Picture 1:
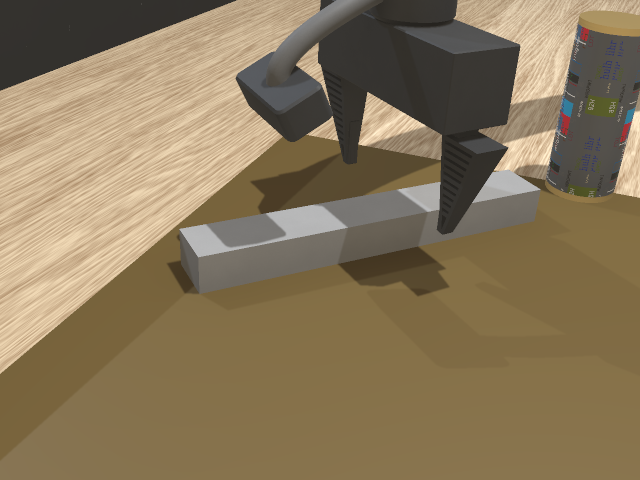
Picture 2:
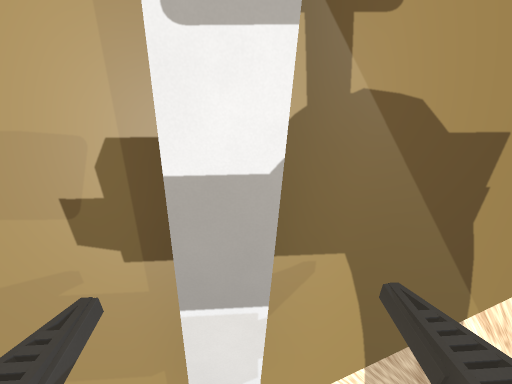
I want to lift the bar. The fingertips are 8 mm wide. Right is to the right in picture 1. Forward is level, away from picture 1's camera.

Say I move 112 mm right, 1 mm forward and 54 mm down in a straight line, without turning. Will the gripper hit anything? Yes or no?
Yes
